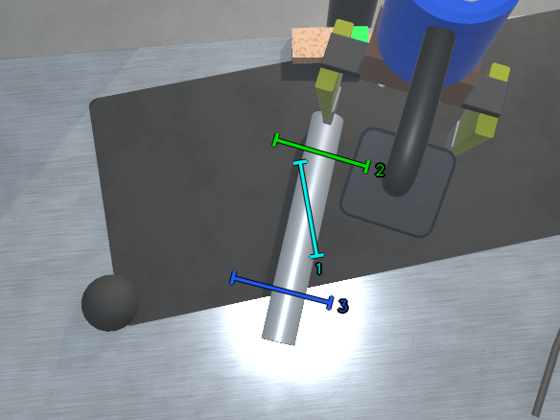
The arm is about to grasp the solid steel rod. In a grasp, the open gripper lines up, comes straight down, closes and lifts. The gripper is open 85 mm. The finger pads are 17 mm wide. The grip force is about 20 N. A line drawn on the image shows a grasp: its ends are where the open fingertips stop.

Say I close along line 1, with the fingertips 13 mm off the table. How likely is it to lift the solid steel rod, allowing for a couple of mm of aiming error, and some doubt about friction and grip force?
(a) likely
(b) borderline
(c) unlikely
c
